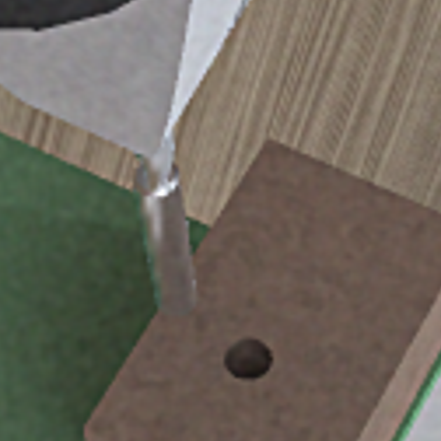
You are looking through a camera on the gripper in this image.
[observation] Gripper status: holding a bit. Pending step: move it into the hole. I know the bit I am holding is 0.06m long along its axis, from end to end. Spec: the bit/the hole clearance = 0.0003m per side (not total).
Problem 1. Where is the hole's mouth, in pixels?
[248, 359]
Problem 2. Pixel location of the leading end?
[176, 300]
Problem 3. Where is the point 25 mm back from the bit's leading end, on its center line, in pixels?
[156, 184]
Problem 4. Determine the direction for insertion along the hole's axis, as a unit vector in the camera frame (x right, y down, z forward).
[0.04, 0.43, 0.90]
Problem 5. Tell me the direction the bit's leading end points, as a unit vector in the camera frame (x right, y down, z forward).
[0.11, 0.41, 0.91]
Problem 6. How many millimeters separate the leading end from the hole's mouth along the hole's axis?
2.1 mm
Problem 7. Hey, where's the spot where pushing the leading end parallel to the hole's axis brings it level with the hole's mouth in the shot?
[177, 309]
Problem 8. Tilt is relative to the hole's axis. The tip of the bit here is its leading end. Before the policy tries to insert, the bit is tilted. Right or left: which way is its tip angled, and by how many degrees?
Right, 4 degrees
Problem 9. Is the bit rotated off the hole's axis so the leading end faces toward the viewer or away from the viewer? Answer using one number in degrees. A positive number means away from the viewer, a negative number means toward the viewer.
1
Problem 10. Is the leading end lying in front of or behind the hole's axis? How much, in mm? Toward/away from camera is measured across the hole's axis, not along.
behind, 6.7 mm
